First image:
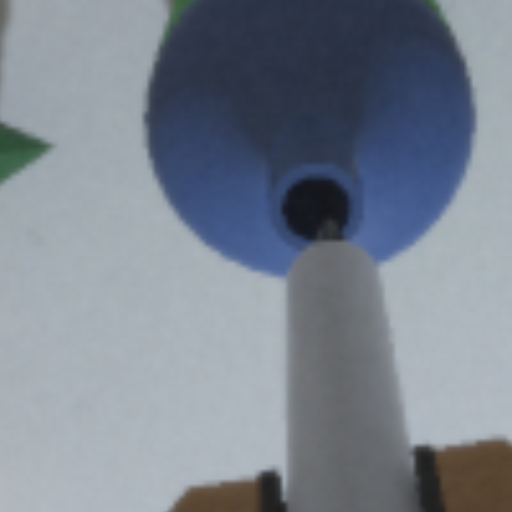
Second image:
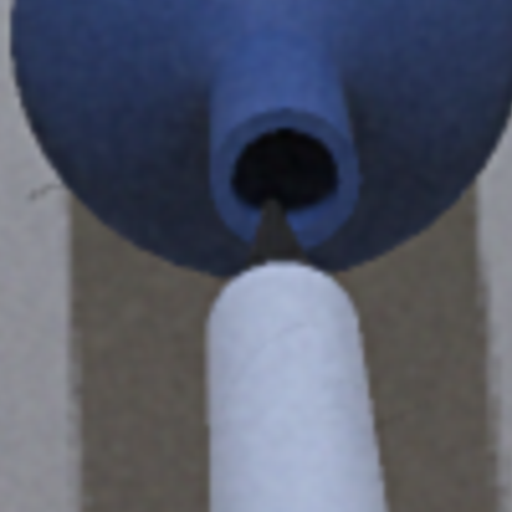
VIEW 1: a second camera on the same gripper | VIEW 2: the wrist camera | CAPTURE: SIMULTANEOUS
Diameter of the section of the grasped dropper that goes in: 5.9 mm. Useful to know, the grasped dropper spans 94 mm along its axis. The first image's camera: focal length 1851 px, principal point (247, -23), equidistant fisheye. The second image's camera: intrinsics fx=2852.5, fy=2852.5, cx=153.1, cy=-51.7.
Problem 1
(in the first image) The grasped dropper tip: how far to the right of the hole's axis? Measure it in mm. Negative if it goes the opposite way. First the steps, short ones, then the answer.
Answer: Tip at (328, 224), hole at (316, 208)
Gap along the axis ≈ 6.0 mm
Pushed straight in, it lands at (326, 207)
Its miss has a component of 10.1 px to the right
Scale that way ≈ 9.93 px/mm
Offset = 10.1 / 9.93 = 1.0 mm
Answer: 1.0
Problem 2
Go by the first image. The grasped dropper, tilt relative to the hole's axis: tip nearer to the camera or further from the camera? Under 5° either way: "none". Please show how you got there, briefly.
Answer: Tip at (328, 224)
50 mm back along its center line: (344, 406)
If it were straight, that would be at (346, 424)
The difference has a component of 17.7 px nearer to the camera
At about 12.76 px/mm, that's 17.7 / 12.76 = 1.4 mm
Its rear end leans asin(1.4 / 50) = 2° that way, so its tip points further from the camera
Answer: none
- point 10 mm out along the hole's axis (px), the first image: (318, 238)
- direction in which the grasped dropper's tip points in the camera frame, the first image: [0.02, -0.13, 0.99]
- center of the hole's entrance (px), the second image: (285, 180)
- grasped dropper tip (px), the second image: (272, 208)
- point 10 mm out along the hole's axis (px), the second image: (291, 230)
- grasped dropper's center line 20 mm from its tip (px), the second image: (282, 330)
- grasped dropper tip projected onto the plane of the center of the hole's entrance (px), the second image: (269, 179)
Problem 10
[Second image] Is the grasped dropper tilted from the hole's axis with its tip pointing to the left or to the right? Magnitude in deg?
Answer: 0°
